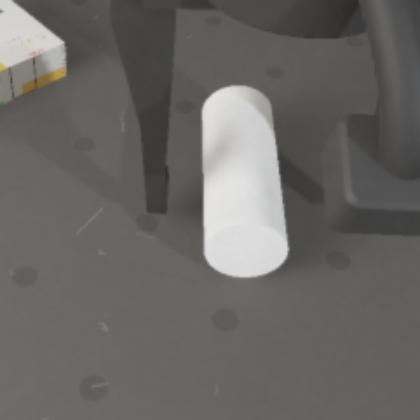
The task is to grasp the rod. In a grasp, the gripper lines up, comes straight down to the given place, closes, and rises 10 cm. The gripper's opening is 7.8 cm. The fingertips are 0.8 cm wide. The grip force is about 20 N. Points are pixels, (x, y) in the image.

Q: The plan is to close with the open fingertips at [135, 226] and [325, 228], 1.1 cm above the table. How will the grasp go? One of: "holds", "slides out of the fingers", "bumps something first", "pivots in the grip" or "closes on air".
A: holds
